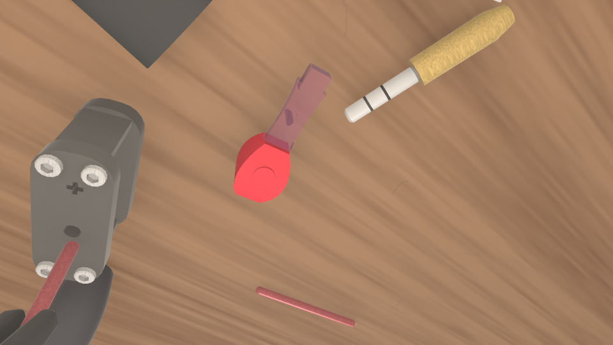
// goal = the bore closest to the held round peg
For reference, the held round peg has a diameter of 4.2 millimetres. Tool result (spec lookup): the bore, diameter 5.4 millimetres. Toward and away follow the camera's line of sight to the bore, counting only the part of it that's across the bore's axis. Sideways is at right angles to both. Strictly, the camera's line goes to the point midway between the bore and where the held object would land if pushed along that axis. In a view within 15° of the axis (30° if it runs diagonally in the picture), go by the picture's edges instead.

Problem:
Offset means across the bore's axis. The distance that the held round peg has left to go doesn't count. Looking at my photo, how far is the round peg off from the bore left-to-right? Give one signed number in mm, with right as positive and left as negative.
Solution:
+2.2 mm
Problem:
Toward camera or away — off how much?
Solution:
2.8 mm away from the camera.
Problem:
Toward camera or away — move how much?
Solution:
2.8 mm toward the camera.
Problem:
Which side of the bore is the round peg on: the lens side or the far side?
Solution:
the far side
